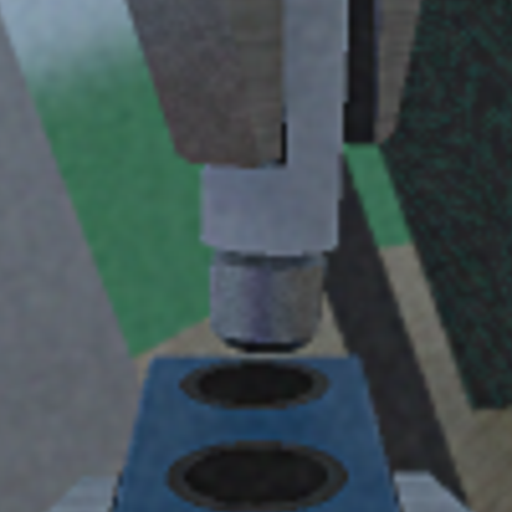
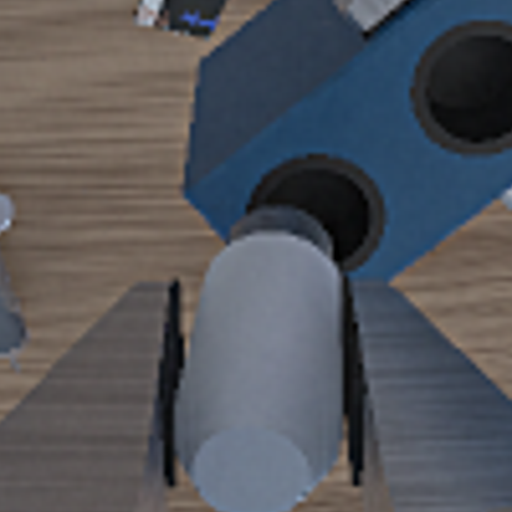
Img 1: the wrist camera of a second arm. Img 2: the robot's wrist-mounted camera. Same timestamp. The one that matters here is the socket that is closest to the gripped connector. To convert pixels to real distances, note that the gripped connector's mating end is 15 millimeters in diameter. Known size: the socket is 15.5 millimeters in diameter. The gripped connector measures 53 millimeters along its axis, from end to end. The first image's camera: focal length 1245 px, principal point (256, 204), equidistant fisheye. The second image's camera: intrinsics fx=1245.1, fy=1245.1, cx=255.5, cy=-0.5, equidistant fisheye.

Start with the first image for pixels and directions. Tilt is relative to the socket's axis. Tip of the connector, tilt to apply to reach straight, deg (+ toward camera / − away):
-3°
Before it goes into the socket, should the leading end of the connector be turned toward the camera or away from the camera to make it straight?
away
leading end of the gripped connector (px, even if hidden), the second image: (278, 249)
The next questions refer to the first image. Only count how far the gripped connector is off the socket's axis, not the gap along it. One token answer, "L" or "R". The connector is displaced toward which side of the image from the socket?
R
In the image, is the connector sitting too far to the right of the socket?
Yes
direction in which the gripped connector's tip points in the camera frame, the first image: [-0.04, 0.99, 0.15]
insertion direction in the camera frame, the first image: [0.01, 0.98, 0.20]
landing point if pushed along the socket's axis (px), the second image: (278, 238)
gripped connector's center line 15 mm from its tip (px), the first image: (269, 234)
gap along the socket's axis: 4 mm
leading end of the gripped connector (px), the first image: (264, 343)
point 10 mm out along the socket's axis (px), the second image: (319, 250)
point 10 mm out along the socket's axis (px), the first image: (254, 310)
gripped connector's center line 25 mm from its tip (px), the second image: (267, 337)
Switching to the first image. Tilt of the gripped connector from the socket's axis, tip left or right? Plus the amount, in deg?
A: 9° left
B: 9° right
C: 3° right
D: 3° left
D
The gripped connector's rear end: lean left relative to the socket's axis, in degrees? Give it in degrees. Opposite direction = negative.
-3
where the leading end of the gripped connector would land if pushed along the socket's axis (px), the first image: (264, 368)
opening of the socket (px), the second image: (315, 219)
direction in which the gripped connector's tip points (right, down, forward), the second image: [0.07, -0.24, 0.97]
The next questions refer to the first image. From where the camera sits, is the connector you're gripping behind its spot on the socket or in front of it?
Behind
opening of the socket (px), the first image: (255, 383)
